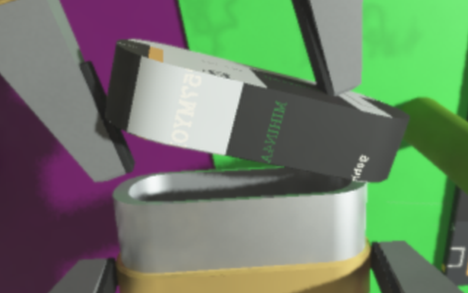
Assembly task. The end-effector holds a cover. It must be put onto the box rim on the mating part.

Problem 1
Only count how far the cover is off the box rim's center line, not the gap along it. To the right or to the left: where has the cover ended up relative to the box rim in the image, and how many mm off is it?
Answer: To the right, 3 mm
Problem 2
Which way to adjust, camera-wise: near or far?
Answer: Far.
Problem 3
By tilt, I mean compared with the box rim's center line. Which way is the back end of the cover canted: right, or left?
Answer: It's canted right.
